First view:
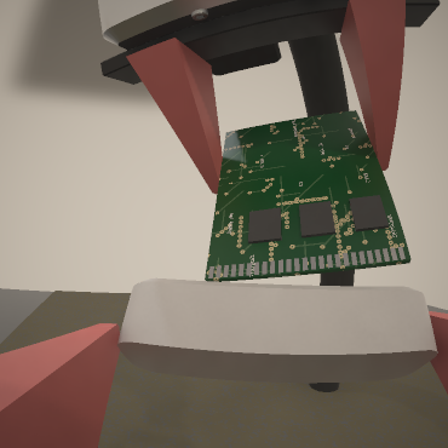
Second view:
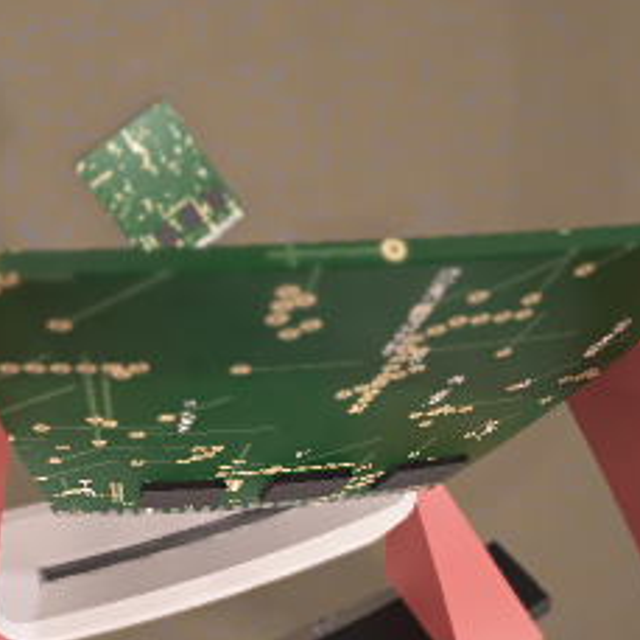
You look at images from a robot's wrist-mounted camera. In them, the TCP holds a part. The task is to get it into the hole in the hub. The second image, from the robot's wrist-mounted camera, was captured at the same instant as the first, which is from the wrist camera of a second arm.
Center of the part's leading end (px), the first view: (306, 273)
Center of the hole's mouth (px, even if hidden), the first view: (292, 300)
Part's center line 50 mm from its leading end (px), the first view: (294, 146)
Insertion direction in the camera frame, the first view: [-0.12, 0.77, -0.63]
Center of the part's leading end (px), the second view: (250, 503)
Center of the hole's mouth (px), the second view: (220, 525)
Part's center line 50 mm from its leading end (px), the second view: (353, 368)
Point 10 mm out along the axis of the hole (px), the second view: (226, 509)
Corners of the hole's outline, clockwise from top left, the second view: (40, 567), (379, 459), (385, 471), (44, 581)
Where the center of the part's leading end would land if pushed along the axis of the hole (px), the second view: (244, 515)
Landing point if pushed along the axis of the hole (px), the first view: (308, 301)
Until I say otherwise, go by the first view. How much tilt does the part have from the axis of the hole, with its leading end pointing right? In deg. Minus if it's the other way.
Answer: -1
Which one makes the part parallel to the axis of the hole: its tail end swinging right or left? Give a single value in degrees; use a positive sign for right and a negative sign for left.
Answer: -1
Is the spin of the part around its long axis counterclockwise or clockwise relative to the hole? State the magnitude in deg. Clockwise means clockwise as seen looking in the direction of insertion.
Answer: Clockwise, 15°
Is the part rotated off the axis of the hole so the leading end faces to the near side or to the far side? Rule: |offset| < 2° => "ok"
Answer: Far side
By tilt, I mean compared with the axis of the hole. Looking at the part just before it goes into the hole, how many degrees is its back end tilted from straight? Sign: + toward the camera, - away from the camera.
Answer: +3°
